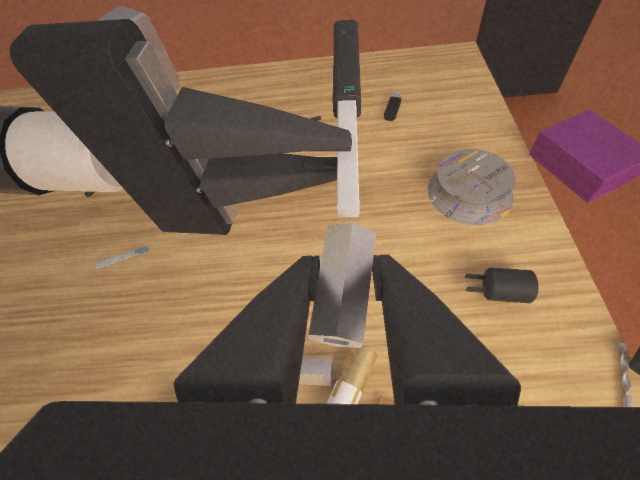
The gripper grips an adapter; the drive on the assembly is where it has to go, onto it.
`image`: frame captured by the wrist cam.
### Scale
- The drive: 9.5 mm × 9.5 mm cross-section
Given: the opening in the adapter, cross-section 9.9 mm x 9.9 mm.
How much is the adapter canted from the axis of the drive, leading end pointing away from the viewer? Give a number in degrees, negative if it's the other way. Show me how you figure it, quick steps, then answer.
Leading end at [350, 234]
30 mm back along its center line: [340, 303]
If it were straight, that would be at [351, 301]
The difference has a component of 3.9 px away from the viewer
At about 1.01 px/mm, that's 3.9 / 1.01 = 3.9 mm
Its rear end leans asin(3.9 / 30) = 7° that way, so its leading end points toward the viewer
So: -7
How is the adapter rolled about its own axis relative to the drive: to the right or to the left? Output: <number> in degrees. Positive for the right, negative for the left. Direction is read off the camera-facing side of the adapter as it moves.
5
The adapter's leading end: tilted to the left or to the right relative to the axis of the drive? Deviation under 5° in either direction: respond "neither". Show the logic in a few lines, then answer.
Leading end at [350, 234]
30 mm back along its center line: [340, 303]
If it were straight, that would be at [351, 301]
The difference has a component of 11.3 px to the left
At about 2.61 px/mm, that's 11.3 / 2.61 = 4.3 mm
Its rear end leans asin(4.3 / 30) = 8° that way, so its leading end points to the right
So: Right
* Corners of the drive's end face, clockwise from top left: [336, 204], [359, 203], [359, 216], [337, 217]
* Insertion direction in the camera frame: [0.02, -0.85, 0.53]
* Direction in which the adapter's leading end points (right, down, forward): [0.15, -0.90, 0.40]
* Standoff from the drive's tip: 11.3 mm
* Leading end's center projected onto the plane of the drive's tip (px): [350, 212]
